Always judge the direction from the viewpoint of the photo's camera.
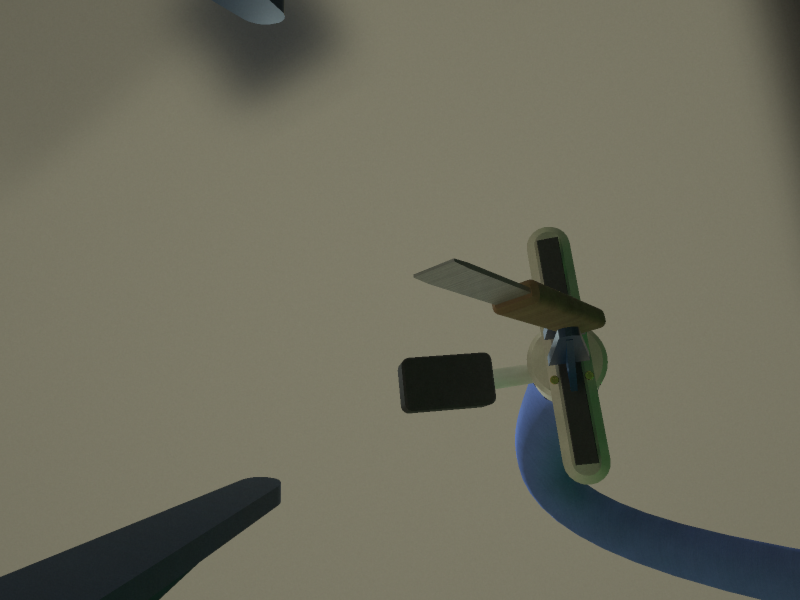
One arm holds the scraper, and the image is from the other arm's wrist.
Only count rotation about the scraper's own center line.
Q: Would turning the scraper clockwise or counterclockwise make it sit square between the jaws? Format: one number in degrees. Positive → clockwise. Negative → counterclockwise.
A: 4.1
